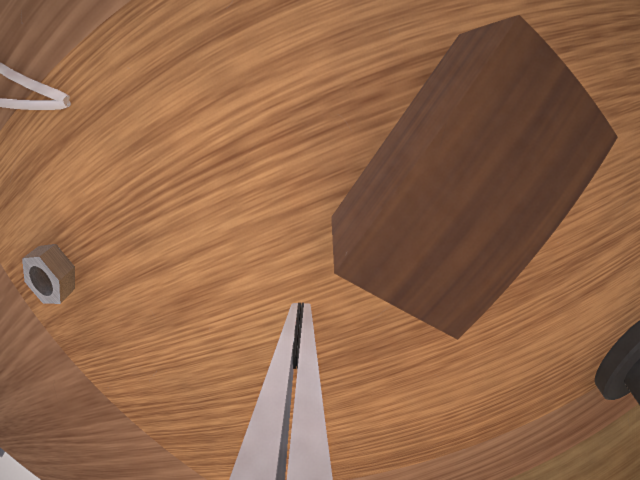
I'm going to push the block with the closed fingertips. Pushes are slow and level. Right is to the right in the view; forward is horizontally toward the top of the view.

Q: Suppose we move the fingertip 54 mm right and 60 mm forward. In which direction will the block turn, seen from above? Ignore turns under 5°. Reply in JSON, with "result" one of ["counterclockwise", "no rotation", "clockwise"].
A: {"result": "no rotation"}

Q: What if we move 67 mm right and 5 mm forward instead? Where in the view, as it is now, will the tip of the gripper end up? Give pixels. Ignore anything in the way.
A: (436, 297)

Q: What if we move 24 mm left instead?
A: (252, 307)

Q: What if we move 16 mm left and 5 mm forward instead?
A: (268, 299)

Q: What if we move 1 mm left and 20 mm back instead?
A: (300, 337)

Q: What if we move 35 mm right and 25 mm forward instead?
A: (378, 263)

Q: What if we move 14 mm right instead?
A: (330, 308)
